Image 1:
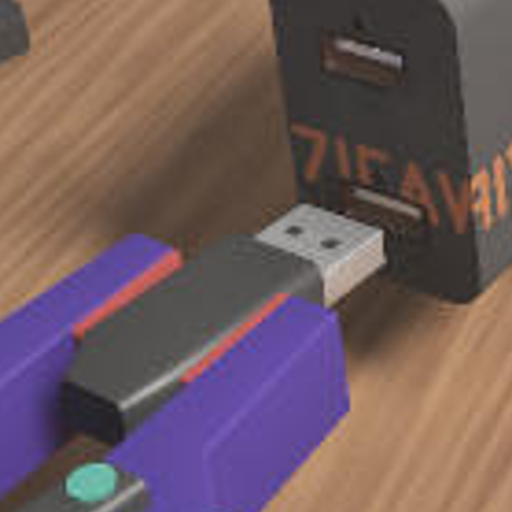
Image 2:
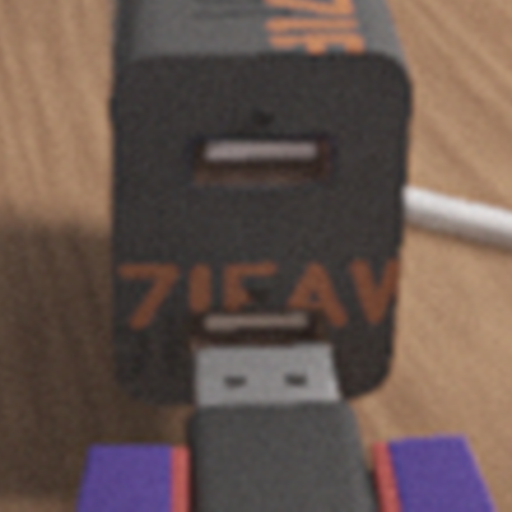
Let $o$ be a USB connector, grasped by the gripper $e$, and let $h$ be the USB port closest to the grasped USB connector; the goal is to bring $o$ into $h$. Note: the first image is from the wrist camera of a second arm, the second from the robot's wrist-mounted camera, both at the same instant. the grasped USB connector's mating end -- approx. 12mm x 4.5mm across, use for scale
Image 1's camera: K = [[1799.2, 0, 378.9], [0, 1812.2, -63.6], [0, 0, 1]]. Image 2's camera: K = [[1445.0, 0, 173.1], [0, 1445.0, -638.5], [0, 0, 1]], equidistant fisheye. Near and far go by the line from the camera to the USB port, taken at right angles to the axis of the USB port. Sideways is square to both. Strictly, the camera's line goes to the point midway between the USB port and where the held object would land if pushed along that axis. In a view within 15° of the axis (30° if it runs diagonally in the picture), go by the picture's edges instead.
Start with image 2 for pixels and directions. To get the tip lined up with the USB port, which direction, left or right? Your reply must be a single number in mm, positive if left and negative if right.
0.2

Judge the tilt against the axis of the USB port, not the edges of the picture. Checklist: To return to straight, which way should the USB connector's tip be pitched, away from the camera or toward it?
The tip should be pitched 5° toward the camera.

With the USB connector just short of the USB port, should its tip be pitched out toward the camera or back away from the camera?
Out toward the camera

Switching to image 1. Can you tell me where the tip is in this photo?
(343, 232)

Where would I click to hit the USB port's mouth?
(383, 211)

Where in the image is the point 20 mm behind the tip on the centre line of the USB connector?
(231, 314)

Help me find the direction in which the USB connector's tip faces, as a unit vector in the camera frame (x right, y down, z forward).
[0.60, -0.32, 0.73]

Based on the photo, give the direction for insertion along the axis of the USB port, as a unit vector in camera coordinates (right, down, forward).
[0.60, -0.40, 0.69]

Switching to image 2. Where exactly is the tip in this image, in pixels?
(261, 366)

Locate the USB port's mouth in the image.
(256, 333)

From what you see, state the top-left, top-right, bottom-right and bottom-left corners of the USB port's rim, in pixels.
(192, 315), (320, 312), (318, 348), (192, 351)

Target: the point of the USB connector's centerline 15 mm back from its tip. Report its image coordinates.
(272, 460)

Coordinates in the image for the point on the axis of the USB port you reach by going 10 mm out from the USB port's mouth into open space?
(261, 396)

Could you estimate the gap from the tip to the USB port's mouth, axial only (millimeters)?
7.6

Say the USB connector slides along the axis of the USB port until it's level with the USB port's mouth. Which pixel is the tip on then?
(257, 319)

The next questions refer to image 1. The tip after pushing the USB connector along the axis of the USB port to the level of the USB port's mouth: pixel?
(382, 199)

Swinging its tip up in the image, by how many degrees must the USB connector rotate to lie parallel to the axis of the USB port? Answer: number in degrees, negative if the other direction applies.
3

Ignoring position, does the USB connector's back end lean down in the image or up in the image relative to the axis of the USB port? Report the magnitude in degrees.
3° up
